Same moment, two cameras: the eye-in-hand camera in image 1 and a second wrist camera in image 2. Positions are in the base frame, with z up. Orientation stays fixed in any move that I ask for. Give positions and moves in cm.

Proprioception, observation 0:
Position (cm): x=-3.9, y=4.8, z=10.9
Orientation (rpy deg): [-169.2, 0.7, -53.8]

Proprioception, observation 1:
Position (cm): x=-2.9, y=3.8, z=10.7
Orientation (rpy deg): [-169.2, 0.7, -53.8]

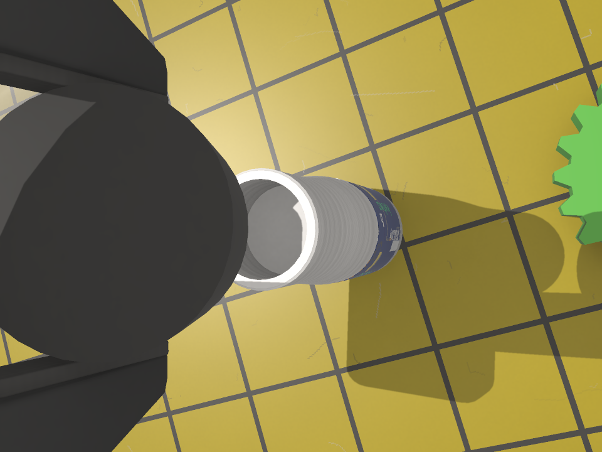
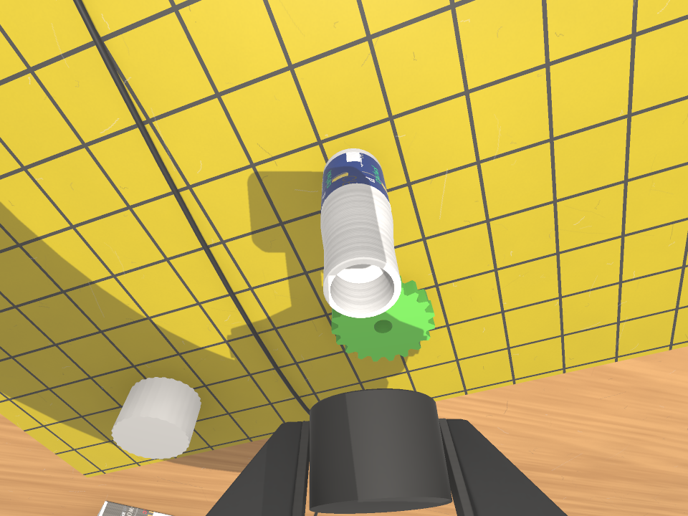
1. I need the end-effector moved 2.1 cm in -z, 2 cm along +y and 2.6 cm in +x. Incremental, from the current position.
x=2.6, y=2.0, z=-2.1

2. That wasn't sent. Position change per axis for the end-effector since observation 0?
x=1.0, y=-1.0, z=-0.2
